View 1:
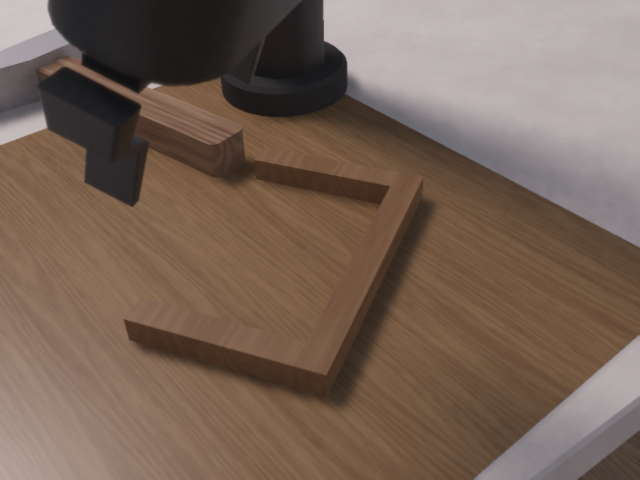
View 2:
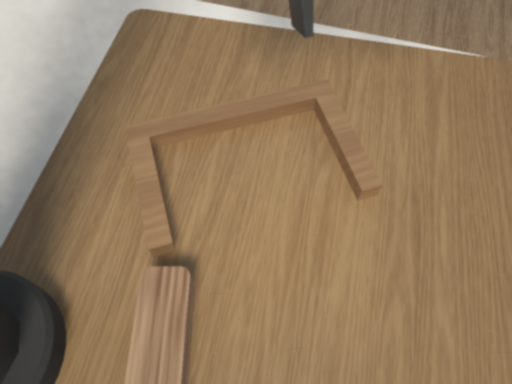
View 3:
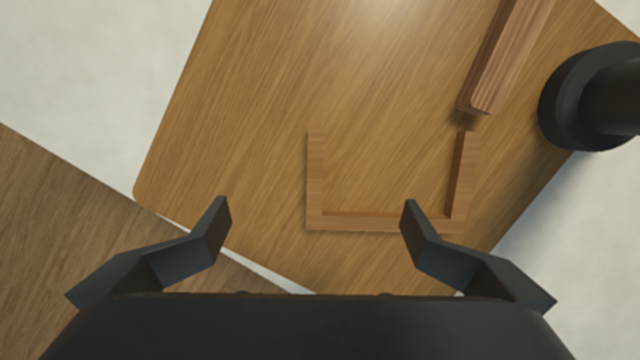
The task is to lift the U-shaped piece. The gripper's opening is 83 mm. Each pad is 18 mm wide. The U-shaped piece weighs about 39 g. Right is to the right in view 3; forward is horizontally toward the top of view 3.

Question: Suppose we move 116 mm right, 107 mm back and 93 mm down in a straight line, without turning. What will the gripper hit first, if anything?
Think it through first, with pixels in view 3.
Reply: Path of the gripper's tip: [316, 211] to [434, 279]
Height above the table: 116 mm to 24 mm
Nothing is in the way.
Answer: Nothing
